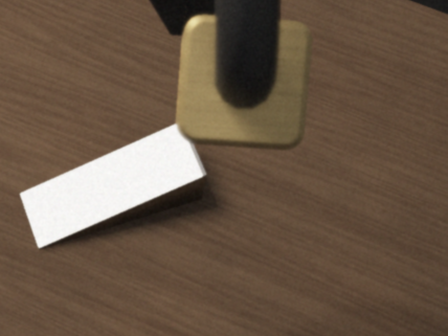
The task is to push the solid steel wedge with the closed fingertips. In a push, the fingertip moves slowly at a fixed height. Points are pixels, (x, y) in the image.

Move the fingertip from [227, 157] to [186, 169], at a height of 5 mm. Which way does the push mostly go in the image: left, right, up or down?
left

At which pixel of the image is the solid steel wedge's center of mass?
[133, 182]

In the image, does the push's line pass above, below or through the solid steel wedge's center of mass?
Through it

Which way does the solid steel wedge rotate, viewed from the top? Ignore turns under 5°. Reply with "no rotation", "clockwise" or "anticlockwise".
no rotation
